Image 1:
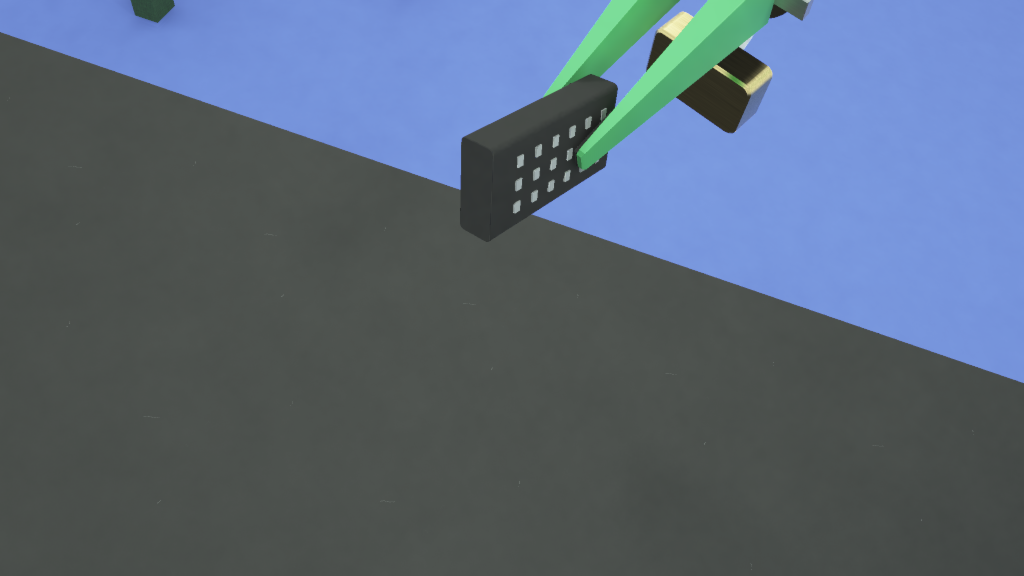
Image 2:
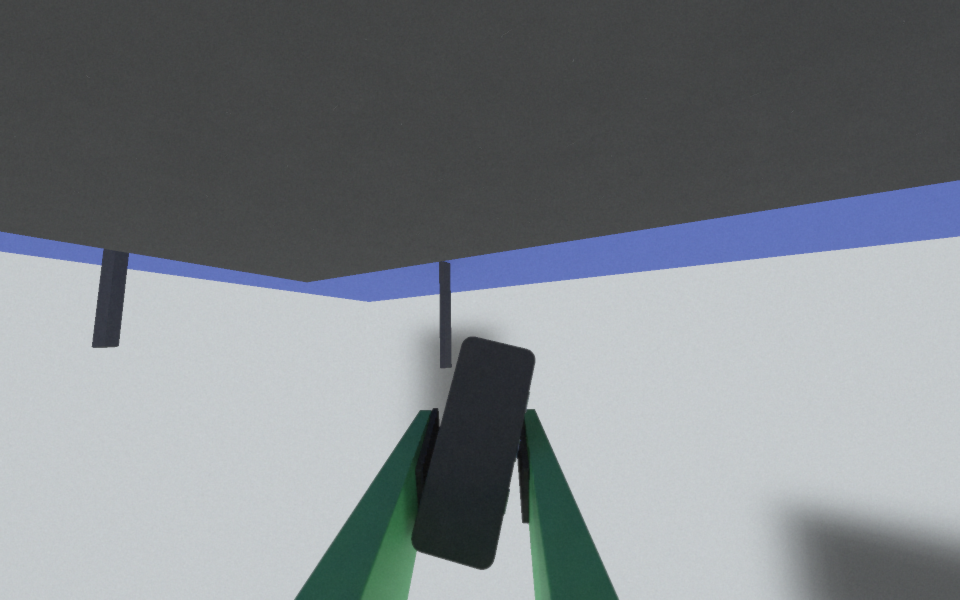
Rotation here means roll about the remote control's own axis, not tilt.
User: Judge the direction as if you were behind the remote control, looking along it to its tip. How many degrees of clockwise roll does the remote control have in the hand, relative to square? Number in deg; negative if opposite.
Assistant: 14

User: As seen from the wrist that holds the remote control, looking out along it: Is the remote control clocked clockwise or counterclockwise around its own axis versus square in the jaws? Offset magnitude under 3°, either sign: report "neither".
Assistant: clockwise

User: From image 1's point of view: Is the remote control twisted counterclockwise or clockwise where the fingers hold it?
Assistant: counterclockwise

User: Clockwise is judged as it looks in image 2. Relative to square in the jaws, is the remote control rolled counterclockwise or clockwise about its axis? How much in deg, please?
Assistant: 14° clockwise
